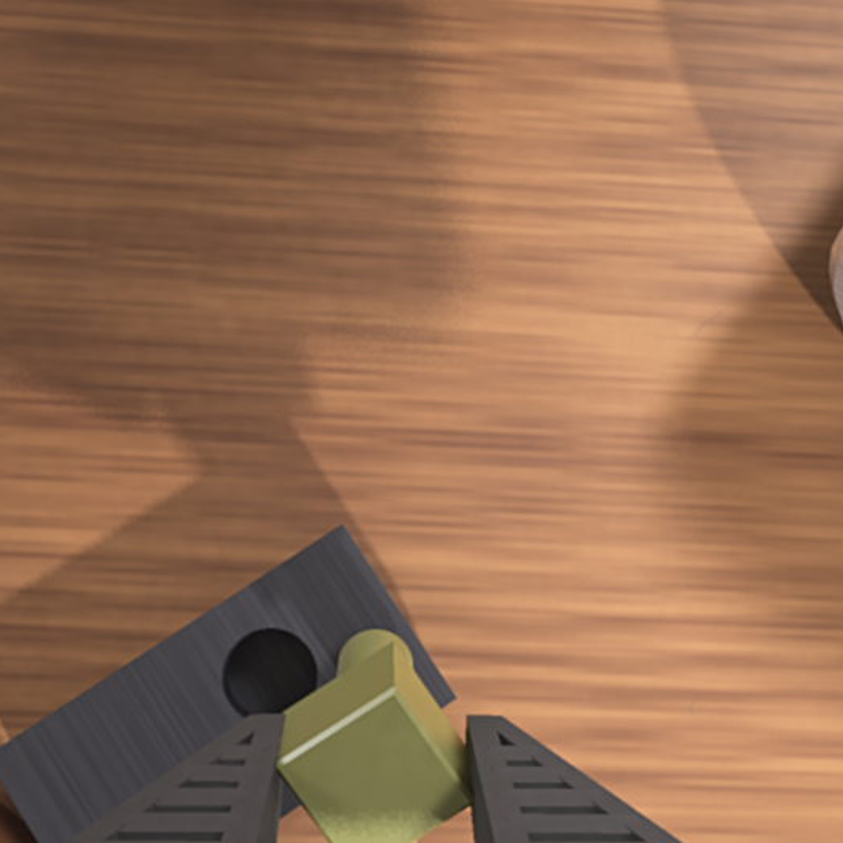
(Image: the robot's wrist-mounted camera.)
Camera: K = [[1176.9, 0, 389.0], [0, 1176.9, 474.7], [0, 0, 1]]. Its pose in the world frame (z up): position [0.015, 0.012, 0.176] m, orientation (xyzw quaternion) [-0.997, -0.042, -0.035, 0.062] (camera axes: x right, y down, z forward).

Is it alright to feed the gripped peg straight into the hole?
No. Tilt the gripped peg's back end 4 degrees to the right and 17 degrees toward the top of the picture, pivoting on its tip. Move the gripped peg 14 mm to the left and 2 mm toward the bottom of the picture. Then push it straight in.
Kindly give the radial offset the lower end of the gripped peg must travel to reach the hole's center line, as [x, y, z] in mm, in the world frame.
[-13.8, -2.6, 0.0]
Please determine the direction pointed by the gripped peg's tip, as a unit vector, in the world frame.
[0.04, 0.29, -0.96]
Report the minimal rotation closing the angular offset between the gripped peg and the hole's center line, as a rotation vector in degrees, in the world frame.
[-17, 2, 0]
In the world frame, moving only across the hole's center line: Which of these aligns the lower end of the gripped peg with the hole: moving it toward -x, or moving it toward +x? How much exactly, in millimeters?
-x, 14 mm
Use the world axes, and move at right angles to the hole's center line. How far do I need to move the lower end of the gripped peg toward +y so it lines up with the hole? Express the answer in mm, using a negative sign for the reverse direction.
-3
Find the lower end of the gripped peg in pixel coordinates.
(375, 665)
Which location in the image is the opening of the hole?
(270, 676)
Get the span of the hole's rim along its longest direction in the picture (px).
97 px
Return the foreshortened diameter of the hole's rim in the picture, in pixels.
95 px
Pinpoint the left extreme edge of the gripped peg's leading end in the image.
(338, 664)
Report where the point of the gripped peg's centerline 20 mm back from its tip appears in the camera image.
(375, 722)
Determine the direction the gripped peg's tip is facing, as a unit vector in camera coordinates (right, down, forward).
[-0.01, -0.17, 0.99]
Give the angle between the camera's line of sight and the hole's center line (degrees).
3 degrees
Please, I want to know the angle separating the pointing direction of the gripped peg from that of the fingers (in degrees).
7 degrees
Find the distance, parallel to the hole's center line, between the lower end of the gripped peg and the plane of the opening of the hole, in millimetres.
Can't tell exactly when looking along the axis: probably 0 to 6 mm. A side view would settle it.
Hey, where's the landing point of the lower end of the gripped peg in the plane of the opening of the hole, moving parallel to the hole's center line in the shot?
(374, 664)
